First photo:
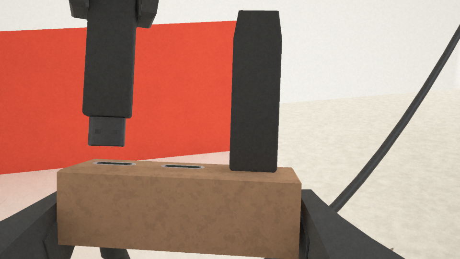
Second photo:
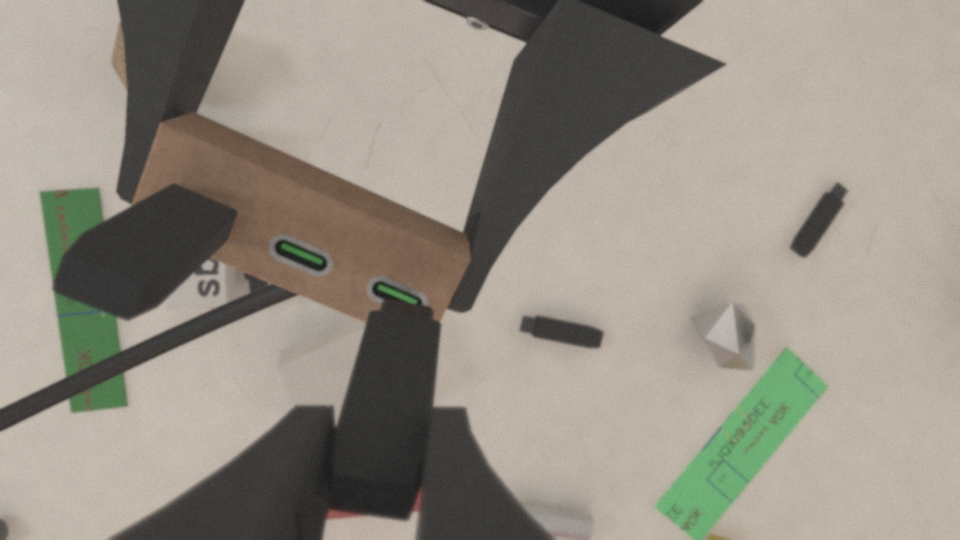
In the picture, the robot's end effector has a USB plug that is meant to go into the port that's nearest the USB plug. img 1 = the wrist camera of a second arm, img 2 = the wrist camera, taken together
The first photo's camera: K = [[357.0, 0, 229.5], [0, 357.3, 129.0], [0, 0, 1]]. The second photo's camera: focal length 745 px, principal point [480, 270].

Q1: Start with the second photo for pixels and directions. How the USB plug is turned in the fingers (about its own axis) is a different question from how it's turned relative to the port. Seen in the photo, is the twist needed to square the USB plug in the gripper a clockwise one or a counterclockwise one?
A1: It's a counterclockwise twist.

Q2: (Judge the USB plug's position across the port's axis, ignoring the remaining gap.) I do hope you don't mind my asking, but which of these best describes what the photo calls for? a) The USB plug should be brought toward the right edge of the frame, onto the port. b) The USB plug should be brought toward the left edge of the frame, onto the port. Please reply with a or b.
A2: b

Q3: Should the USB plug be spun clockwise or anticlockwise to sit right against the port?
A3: clockwise

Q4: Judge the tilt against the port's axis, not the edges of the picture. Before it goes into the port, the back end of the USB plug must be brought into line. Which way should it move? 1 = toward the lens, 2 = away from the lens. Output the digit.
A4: 1

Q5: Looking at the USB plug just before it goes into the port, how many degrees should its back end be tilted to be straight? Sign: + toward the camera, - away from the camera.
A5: +7°

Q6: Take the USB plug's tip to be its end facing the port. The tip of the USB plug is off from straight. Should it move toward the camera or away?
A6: away
